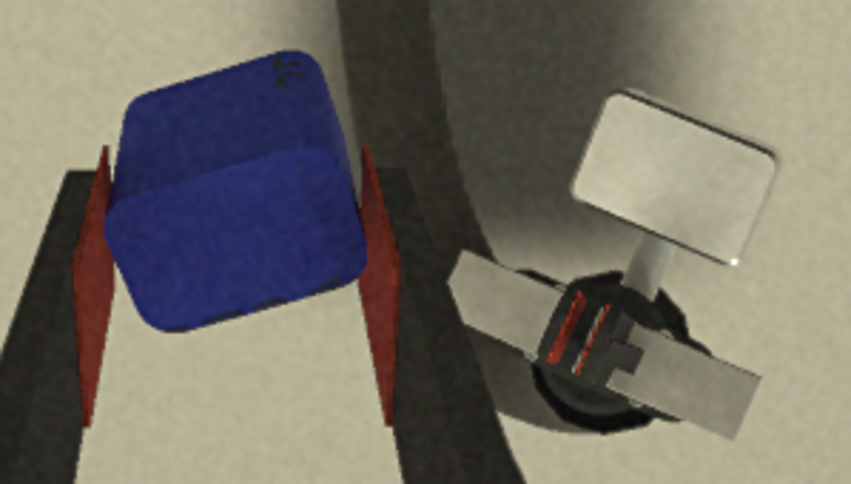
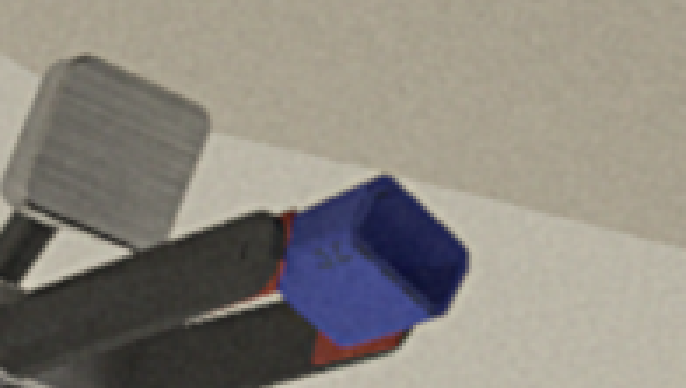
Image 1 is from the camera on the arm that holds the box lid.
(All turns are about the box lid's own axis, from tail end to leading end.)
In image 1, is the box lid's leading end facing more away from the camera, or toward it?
Away
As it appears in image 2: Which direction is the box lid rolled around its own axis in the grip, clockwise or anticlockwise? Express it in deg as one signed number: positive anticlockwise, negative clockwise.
-18
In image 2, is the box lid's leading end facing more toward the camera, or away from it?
Toward
